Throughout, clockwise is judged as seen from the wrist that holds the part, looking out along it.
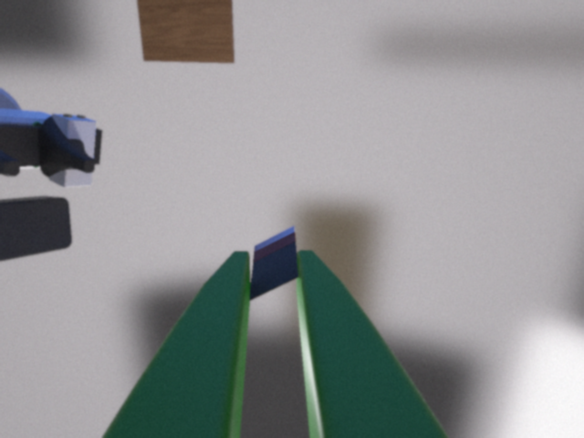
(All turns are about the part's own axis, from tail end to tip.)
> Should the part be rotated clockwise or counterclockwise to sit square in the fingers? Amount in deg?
29.2 deg clockwise

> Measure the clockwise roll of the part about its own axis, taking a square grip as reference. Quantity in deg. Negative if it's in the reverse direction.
-29.2
